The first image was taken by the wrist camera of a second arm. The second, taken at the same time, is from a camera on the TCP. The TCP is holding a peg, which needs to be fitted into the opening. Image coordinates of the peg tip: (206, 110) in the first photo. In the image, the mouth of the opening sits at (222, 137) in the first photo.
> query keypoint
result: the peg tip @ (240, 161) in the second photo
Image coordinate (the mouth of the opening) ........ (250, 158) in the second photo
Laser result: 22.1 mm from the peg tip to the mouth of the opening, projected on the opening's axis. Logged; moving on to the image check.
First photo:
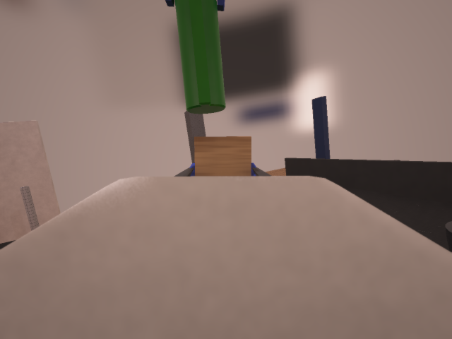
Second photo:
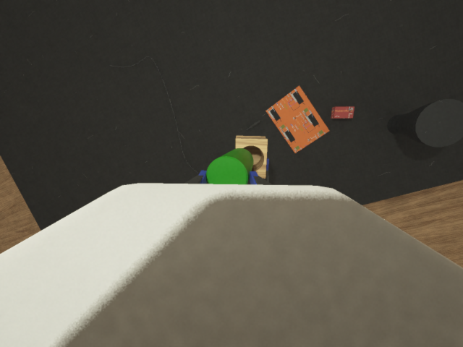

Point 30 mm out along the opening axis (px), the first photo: (222, 100)
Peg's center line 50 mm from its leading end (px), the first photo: (200, 45)
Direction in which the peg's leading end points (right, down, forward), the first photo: [0.09, 0.99, 0.10]
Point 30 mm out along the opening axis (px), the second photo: (251, 162)
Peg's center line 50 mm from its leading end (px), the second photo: (234, 168)
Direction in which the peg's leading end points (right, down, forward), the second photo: [0.15, -0.19, 0.97]
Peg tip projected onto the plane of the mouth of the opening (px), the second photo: (240, 158)
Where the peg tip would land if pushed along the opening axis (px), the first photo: (206, 137)

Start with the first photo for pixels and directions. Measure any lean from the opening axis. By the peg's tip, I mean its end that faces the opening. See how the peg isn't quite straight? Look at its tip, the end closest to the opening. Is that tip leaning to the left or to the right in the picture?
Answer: Right

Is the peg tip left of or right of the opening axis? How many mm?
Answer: Left, 13.4 mm

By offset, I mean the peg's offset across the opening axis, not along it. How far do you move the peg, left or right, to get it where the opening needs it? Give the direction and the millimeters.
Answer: 13.4 mm right

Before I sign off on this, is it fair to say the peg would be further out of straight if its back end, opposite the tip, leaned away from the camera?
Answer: Yes

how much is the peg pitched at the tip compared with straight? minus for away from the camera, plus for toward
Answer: +2°
